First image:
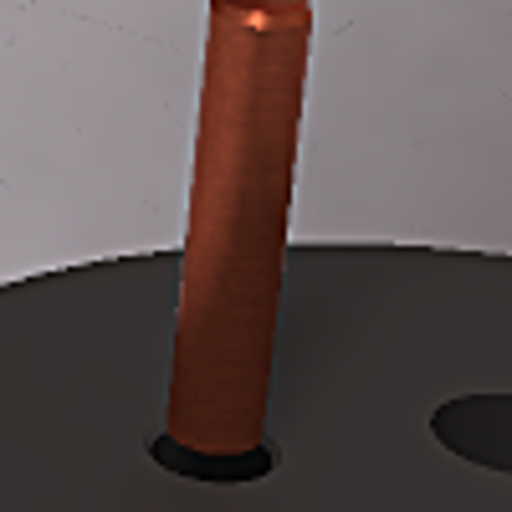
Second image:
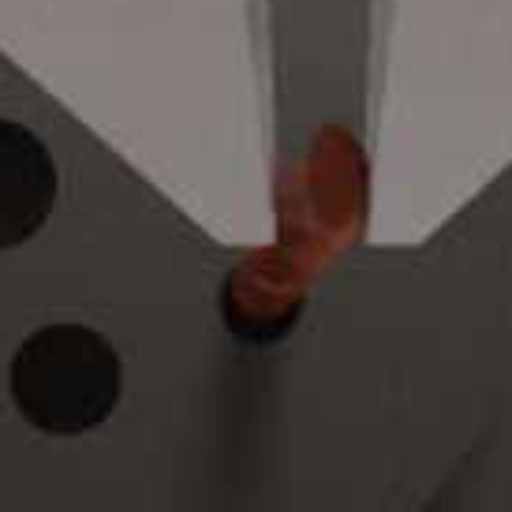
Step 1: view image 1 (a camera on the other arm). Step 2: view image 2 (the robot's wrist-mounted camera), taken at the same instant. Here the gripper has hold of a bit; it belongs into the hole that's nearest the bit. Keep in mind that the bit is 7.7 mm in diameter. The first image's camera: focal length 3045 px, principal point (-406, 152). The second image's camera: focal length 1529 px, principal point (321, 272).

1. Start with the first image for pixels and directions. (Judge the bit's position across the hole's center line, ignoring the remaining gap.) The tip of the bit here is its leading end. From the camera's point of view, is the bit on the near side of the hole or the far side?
The near side.
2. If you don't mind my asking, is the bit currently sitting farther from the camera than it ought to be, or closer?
closer
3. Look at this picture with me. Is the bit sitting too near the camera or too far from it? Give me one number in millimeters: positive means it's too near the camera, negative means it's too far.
+1.5 mm
